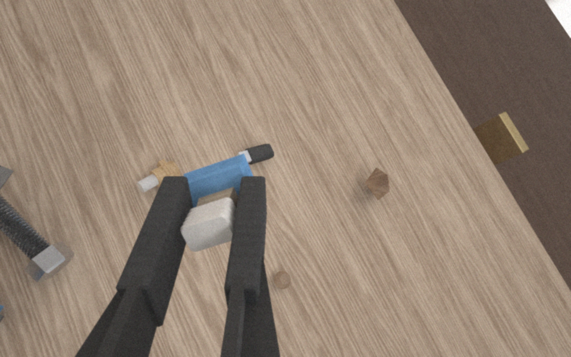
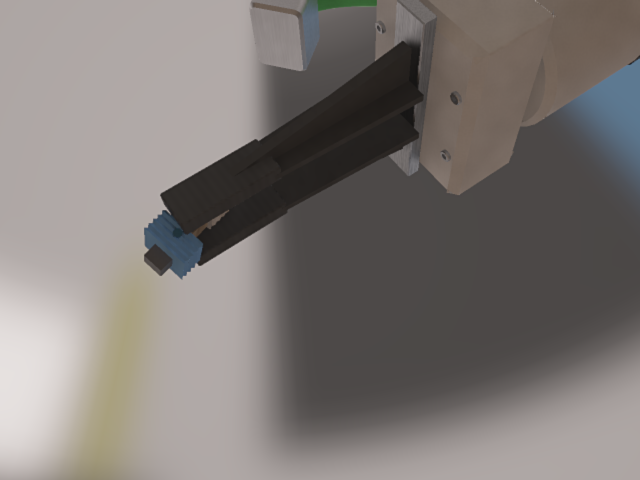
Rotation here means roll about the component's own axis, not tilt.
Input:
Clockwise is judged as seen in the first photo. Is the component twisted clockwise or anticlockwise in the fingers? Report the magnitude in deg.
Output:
19° anticlockwise
